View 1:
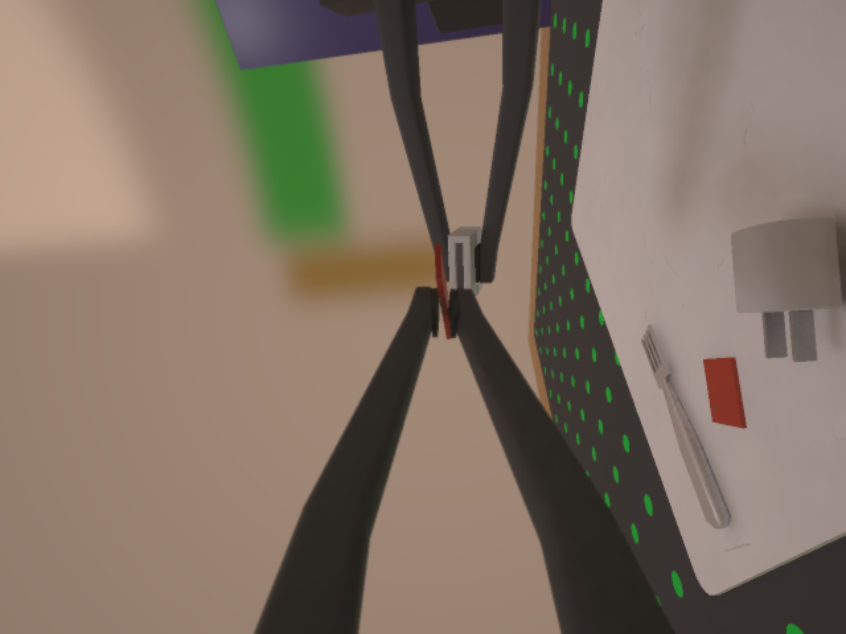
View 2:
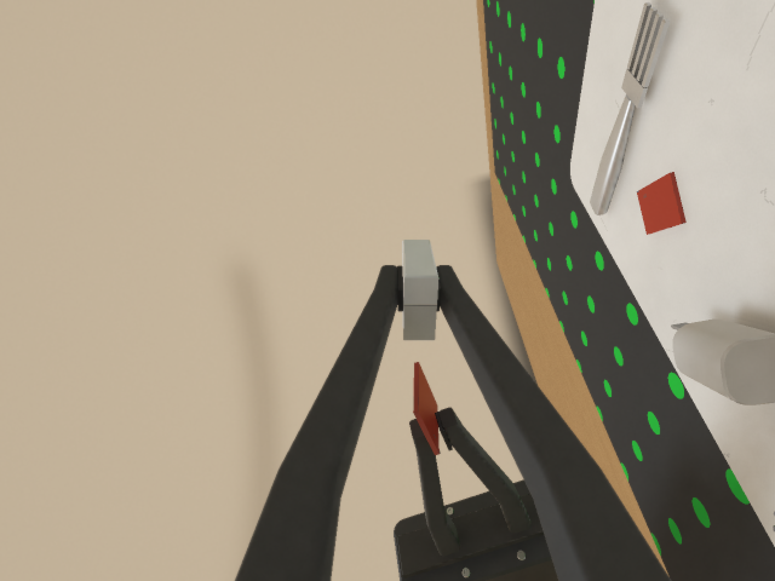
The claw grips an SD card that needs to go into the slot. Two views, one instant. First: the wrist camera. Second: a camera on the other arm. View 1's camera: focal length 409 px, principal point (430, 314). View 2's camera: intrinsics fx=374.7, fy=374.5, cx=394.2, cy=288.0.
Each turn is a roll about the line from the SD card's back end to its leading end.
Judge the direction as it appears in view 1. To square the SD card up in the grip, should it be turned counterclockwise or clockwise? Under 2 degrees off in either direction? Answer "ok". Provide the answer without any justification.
Clockwise
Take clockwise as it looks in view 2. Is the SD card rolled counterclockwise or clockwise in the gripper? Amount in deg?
Clockwise, 13 degrees
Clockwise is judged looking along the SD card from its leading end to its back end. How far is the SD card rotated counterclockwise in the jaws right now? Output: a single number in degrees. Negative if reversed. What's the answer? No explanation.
-13
